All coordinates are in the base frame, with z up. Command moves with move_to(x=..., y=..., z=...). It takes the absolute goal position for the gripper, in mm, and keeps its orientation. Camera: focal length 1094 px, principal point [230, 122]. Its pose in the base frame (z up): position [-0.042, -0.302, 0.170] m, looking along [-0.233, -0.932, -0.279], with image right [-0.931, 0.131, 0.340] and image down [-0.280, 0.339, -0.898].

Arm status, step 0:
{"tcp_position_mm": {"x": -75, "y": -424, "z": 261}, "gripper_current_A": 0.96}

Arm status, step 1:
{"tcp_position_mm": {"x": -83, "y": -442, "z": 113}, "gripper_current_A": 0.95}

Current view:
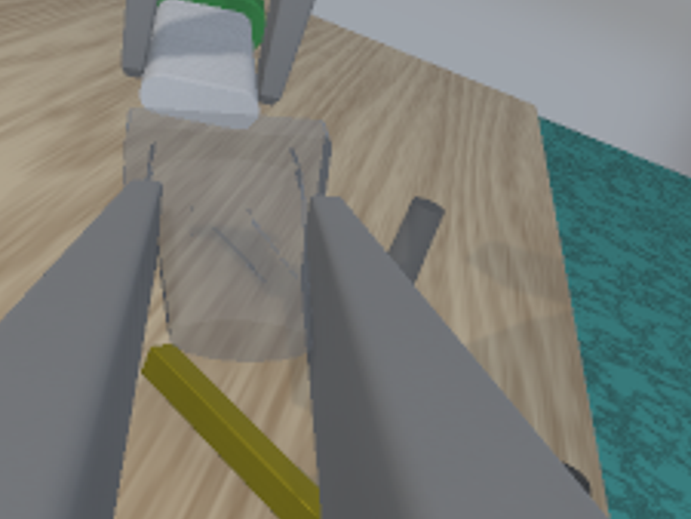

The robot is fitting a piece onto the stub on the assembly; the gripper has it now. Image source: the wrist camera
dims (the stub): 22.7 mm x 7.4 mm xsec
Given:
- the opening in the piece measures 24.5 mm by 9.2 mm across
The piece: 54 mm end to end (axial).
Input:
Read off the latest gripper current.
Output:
0.95 A
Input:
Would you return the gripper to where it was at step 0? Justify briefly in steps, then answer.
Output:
Now at {"x": -83, "y": -442, "z": 113}
Move by {"x": 8, "y": 18, "z": 148}
x: -83 + 8 = -75
y: -442 + 18 = -424
z: 113 + 148 = 261
Final answer: move_to(x=-75, y=-424, z=261)
